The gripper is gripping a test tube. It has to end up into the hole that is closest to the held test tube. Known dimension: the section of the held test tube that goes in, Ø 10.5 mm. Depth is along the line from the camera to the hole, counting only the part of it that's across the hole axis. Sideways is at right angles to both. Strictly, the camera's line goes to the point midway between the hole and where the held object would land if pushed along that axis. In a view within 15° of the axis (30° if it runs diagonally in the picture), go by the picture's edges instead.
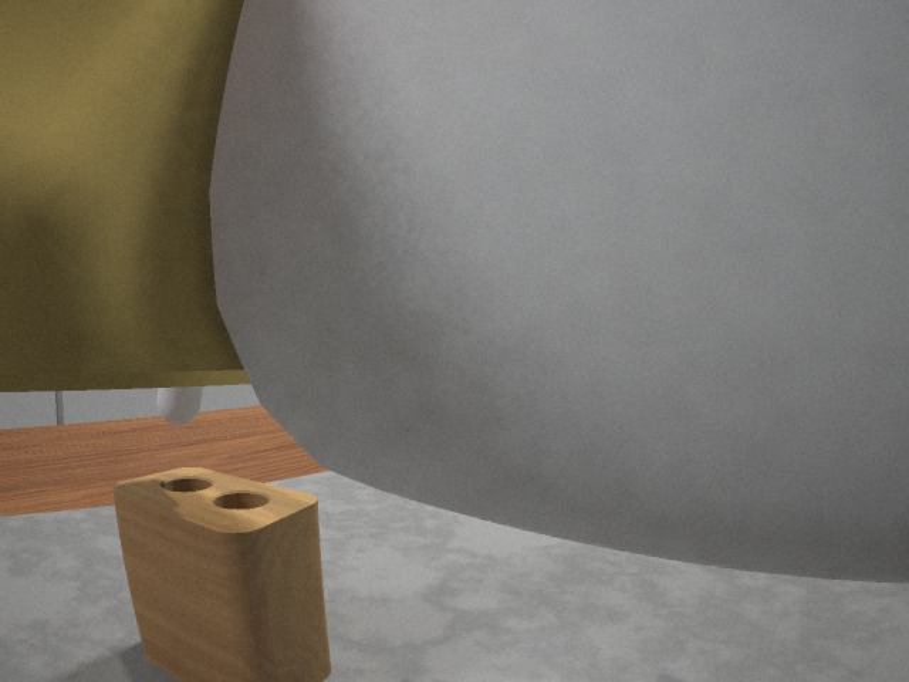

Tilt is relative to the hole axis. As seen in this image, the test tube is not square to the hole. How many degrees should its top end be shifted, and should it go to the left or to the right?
10 degrees, to the left

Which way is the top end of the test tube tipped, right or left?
It's tipped right.

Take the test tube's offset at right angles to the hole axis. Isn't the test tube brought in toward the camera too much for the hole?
No

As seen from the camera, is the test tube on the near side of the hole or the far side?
far

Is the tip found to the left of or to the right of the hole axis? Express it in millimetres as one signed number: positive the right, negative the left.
-1.7

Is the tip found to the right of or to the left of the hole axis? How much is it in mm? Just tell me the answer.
Left, 1.7 mm
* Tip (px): (175, 424)
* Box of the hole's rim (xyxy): [161, 476, 211, 491]
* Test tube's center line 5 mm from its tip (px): (178, 402)
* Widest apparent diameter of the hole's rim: 50 px
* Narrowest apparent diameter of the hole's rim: 15 px
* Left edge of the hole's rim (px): (161, 484)
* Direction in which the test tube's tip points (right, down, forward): [-0.20, 0.98, -0.04]
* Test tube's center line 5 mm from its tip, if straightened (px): (174, 402)
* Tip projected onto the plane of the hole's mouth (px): (179, 478)
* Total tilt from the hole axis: 11°
